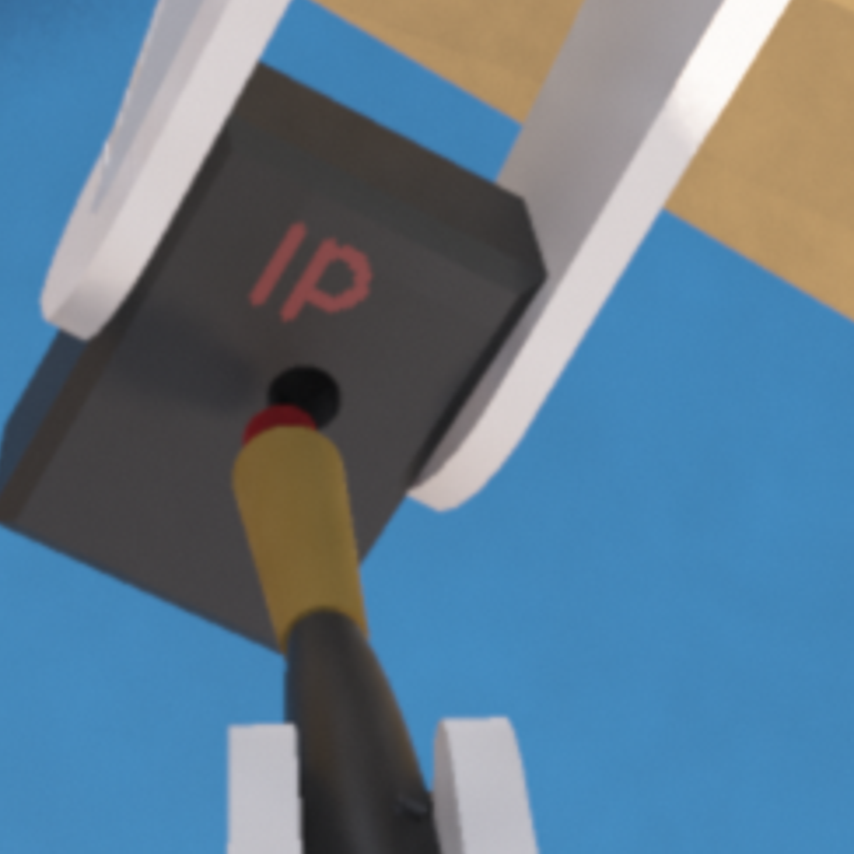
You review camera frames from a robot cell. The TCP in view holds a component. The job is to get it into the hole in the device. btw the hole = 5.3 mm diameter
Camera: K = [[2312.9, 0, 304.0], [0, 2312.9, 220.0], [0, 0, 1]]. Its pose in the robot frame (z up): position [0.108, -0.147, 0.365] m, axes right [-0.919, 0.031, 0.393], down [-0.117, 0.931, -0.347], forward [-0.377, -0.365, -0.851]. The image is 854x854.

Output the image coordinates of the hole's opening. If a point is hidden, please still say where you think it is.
(303, 399)
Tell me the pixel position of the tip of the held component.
(279, 436)
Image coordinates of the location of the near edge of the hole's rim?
(302, 365)
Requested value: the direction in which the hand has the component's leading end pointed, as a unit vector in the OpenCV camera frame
[-0.11, -0.39, 0.92]
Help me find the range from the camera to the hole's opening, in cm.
16.0 cm
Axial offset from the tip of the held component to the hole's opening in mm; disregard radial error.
4.6 mm
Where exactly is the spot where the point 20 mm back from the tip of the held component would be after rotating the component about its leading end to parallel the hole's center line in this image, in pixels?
(285, 594)
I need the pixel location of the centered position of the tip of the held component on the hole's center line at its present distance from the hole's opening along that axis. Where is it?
(305, 430)
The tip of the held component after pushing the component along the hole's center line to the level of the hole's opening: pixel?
(277, 405)
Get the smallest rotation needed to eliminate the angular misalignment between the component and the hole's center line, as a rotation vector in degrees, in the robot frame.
[-1, 4, -3]
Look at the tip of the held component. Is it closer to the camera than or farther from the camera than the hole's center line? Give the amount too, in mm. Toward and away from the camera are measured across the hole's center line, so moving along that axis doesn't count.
0.4 mm farther
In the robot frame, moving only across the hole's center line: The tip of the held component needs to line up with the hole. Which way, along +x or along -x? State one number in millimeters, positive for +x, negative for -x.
-1.5
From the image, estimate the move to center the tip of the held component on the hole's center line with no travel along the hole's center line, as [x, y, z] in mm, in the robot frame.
[-1.5, -0.3, 1.0]
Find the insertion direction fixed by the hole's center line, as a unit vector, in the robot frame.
[-0.28, -0.69, -0.67]
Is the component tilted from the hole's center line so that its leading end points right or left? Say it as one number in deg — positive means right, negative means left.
-4.9
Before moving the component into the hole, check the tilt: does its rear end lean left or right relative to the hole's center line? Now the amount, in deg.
4.9° right
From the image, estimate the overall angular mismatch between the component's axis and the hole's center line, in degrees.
4.9
